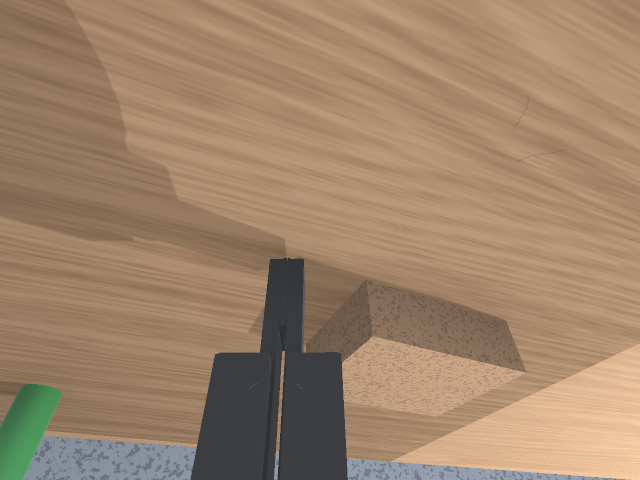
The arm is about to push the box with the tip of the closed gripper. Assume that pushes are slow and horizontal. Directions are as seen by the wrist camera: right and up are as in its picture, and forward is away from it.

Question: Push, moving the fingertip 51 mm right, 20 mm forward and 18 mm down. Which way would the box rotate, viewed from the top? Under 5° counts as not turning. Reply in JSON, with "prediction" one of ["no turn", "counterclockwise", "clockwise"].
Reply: {"prediction": "clockwise"}
